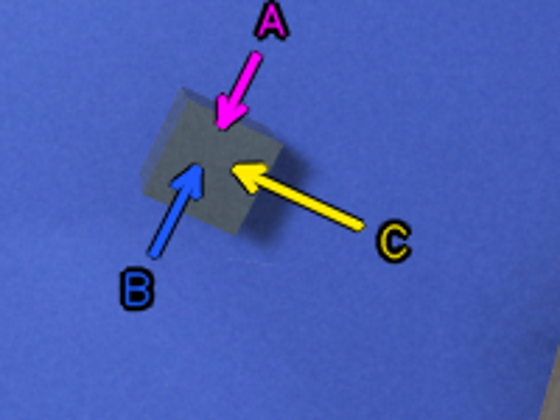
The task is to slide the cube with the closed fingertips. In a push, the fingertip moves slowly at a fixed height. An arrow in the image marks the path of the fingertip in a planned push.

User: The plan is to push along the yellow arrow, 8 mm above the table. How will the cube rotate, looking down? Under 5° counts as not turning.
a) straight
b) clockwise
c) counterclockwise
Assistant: a
